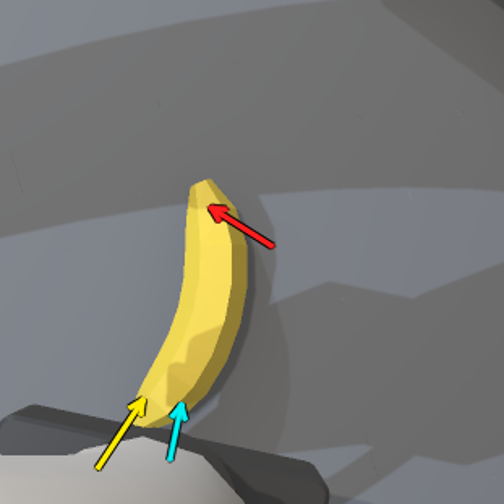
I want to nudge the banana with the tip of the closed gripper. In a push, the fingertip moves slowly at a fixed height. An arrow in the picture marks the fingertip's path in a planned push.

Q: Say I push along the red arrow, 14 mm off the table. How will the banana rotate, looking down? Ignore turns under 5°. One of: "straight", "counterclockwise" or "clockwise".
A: counterclockwise
